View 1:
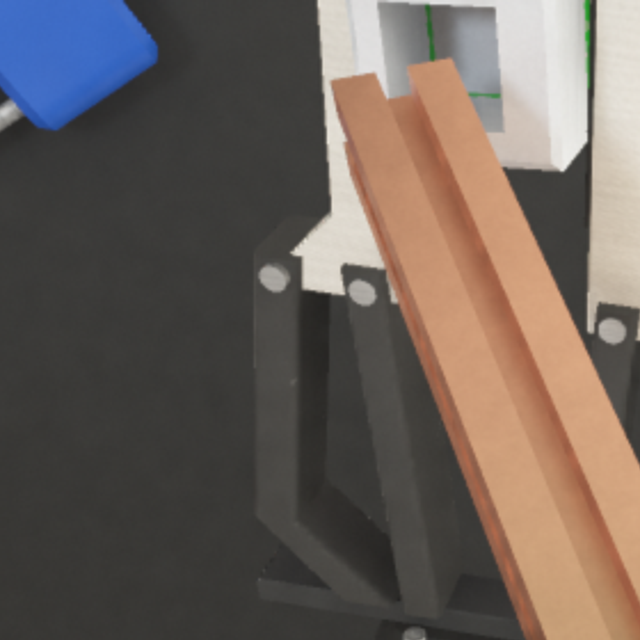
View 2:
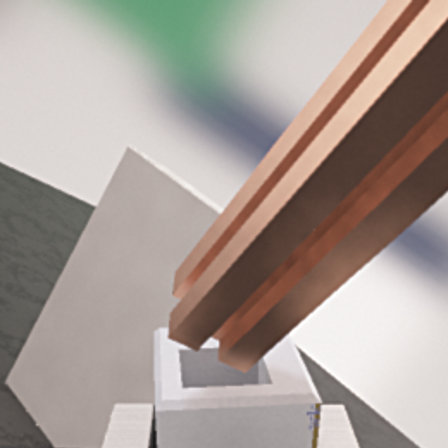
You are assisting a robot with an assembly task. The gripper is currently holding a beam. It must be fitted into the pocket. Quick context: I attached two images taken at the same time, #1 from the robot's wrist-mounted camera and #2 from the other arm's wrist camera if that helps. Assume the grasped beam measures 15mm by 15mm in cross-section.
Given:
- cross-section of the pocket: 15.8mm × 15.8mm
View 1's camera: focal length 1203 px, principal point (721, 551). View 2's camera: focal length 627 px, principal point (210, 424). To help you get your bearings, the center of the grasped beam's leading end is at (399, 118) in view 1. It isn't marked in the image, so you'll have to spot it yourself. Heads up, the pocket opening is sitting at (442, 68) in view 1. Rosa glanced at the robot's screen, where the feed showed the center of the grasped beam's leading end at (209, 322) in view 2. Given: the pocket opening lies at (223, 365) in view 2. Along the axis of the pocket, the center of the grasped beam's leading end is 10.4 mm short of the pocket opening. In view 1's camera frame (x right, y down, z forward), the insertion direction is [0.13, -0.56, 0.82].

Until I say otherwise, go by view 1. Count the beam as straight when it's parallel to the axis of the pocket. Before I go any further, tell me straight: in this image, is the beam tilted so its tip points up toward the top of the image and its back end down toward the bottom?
Yes

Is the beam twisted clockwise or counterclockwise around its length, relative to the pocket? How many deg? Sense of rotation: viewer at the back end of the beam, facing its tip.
0.7 degrees clockwise

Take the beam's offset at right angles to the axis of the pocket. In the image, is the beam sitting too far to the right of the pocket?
No

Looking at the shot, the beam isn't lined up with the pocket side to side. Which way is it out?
Left

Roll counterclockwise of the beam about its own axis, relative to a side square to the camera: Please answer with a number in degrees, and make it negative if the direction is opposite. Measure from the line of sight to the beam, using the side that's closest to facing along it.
-11.1

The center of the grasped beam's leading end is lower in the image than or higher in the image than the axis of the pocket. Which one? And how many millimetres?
3.9 mm lower

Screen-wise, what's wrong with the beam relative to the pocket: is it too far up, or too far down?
It's too far down on the screen.

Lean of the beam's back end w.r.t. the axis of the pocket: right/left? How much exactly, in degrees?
29.4 degrees right

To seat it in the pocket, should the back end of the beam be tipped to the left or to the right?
left
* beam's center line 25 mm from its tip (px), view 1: (457, 256)
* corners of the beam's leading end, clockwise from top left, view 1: (329, 80), (451, 58), (461, 153), (350, 176)
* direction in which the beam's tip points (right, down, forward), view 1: [-0.39, -0.81, 0.43]
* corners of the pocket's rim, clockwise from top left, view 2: (178, 349), (259, 345), (272, 384), (181, 388)
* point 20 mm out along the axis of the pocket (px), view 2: (223, 258)
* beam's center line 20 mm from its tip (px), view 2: (281, 244)
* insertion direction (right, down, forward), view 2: [0.01, 0.85, 0.53]
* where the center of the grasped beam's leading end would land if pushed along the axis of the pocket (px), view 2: (210, 376)
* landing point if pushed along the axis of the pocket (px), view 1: (426, 98)

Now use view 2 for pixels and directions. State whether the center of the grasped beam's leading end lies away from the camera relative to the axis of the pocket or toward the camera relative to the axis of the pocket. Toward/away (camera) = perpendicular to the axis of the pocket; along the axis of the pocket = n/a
toward
